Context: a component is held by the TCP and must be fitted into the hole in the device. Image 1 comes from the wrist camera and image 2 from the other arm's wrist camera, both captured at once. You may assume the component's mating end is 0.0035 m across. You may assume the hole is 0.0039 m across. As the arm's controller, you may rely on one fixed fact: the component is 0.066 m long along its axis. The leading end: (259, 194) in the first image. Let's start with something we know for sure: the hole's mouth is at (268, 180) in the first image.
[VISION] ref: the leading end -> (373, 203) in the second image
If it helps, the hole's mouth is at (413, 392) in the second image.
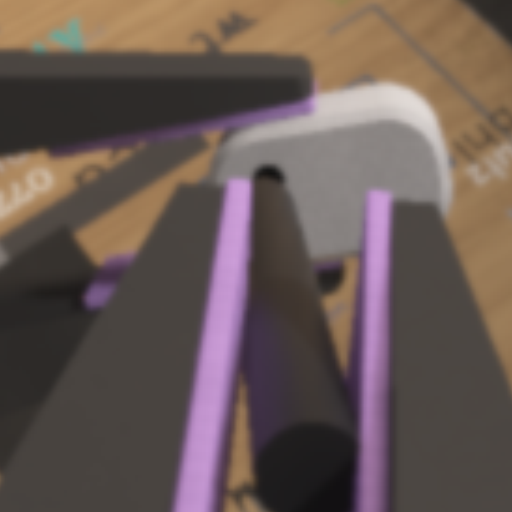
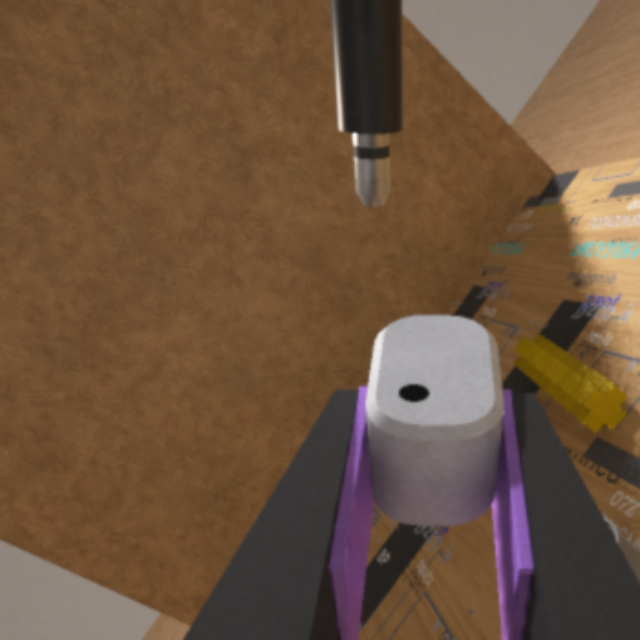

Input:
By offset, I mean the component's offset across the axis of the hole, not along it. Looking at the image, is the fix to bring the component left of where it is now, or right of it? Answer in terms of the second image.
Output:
The fix is to bring it right.
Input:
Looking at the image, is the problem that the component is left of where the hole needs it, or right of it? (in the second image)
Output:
It's left of it.
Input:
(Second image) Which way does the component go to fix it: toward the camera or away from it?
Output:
Toward the camera, 1 mm.
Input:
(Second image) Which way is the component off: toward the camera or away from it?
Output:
Away from the camera, 1 mm.
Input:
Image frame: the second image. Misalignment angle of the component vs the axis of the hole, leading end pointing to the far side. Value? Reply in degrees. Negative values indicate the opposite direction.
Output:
-6
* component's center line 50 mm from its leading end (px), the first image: (291, 370)
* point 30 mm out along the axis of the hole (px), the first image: (253, 254)
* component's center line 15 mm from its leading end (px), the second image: (367, 30)
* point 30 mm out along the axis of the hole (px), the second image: (412, 136)
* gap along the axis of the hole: 23 mm
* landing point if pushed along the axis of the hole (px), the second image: (381, 387)
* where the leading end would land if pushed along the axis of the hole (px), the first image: (270, 144)
